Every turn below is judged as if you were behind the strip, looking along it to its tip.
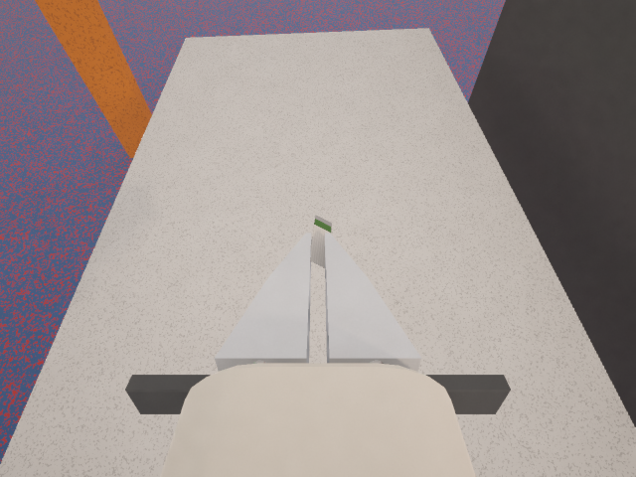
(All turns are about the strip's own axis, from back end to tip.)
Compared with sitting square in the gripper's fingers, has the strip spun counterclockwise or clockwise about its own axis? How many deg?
clockwise, 29.9°
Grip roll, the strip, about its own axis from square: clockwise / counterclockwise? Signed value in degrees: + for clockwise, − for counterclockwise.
+29.9
